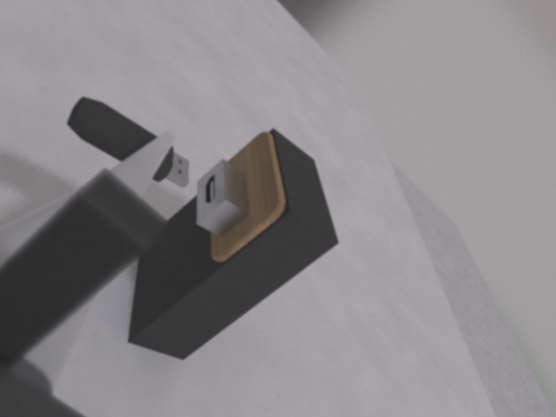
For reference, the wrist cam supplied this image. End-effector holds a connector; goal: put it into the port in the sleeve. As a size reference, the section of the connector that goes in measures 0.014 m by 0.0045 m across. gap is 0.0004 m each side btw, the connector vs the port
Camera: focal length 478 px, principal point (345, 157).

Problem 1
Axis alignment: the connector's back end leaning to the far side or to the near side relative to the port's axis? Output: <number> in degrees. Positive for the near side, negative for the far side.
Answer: 0
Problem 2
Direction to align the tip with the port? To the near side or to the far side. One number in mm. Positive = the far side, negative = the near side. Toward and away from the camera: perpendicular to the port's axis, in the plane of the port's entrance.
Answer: -5.2
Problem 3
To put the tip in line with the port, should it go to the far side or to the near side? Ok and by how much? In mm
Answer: near side, 5.2 mm
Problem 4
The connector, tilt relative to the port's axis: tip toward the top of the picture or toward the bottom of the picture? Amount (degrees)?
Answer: 0 degrees
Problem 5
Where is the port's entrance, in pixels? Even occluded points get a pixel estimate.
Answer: (210, 189)
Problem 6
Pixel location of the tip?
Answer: (185, 175)
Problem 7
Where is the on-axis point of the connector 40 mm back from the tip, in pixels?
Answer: (89, 118)
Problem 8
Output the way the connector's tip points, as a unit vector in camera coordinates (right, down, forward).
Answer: [0.62, 0.51, 0.60]
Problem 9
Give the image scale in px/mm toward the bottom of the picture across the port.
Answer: 2.6
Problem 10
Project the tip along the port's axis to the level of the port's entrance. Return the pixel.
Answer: (205, 187)
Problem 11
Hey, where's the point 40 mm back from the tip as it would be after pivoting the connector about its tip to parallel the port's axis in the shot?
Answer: (89, 117)
